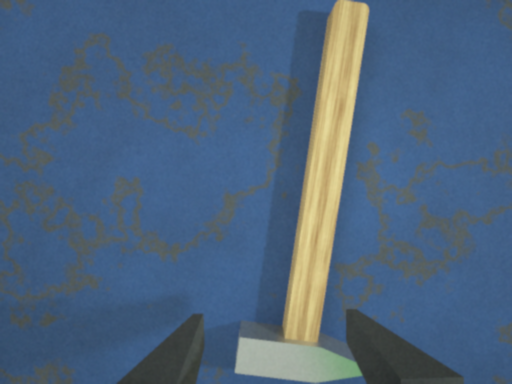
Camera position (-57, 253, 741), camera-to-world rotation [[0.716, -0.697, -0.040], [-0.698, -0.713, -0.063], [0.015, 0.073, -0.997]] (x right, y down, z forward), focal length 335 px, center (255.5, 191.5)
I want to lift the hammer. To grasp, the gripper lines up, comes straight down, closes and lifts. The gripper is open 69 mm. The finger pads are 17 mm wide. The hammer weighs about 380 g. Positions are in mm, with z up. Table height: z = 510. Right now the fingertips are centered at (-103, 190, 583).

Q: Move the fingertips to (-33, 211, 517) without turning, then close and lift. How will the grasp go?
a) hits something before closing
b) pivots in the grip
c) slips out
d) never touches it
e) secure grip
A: b
